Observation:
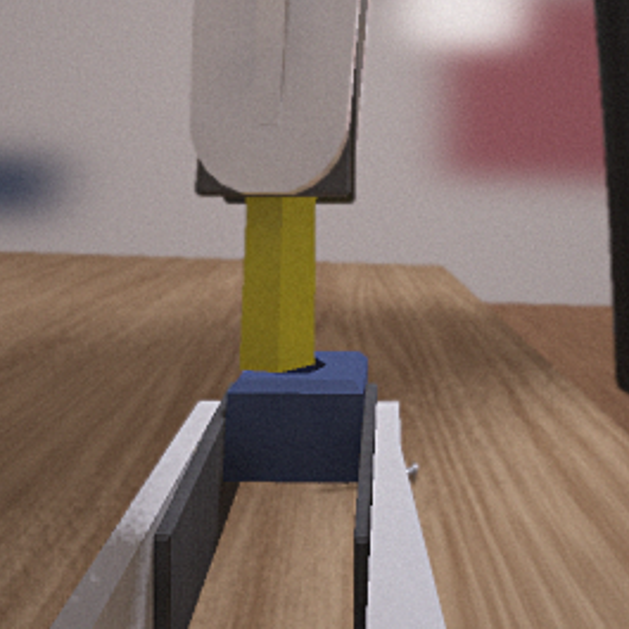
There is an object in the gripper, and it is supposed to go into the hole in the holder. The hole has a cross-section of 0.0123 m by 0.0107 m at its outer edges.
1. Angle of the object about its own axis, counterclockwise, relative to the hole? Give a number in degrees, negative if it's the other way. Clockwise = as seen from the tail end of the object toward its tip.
-17.0
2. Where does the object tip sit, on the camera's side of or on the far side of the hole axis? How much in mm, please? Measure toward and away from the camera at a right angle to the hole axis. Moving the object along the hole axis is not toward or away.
42.4 mm to the camera's side
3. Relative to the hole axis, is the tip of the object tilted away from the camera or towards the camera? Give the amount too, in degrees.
2.3° towards
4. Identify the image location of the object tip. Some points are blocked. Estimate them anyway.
[276, 361]
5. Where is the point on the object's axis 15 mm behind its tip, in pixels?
[279, 239]
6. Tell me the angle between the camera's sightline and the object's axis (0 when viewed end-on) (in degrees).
76.3
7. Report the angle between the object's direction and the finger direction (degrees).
4.5
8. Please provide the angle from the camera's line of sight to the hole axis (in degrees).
73.6
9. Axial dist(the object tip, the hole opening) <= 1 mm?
No
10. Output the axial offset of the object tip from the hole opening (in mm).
13.0
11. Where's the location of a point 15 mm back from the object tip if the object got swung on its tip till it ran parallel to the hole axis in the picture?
[280, 239]
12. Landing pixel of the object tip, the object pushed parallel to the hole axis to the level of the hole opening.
[272, 474]
